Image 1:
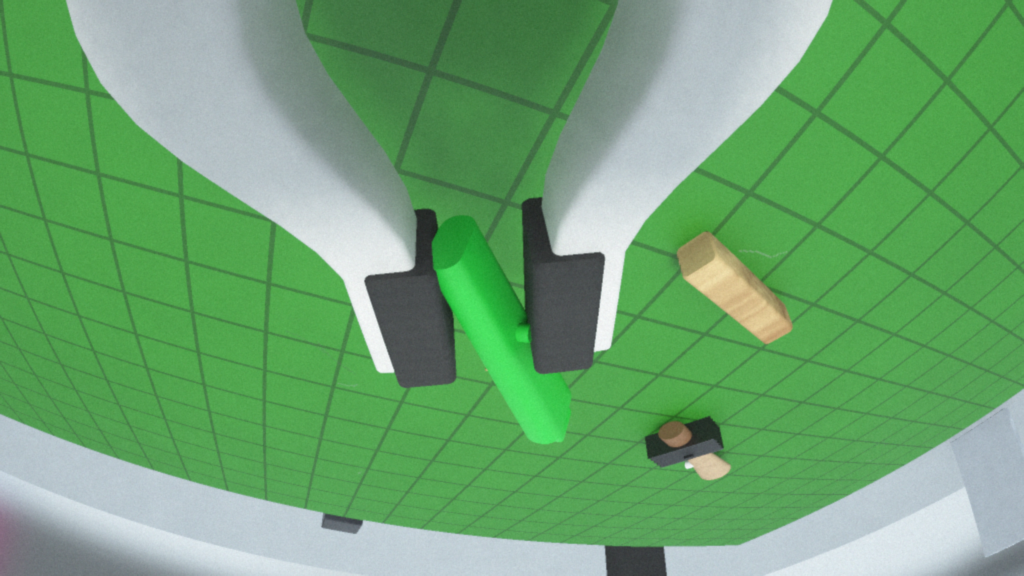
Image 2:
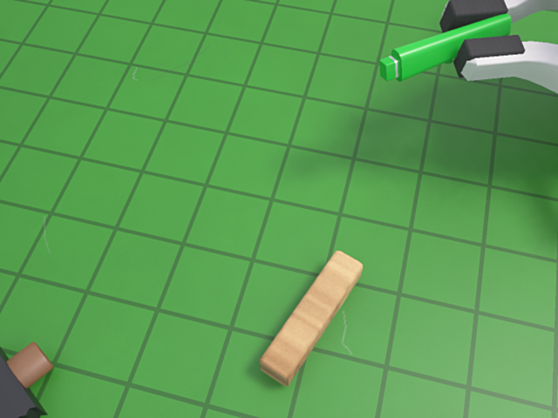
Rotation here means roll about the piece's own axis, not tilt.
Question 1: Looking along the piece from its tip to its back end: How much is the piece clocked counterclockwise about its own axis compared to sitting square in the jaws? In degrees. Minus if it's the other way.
+24
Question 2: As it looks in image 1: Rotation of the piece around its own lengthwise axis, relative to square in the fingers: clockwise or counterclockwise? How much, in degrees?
clockwise, 24°
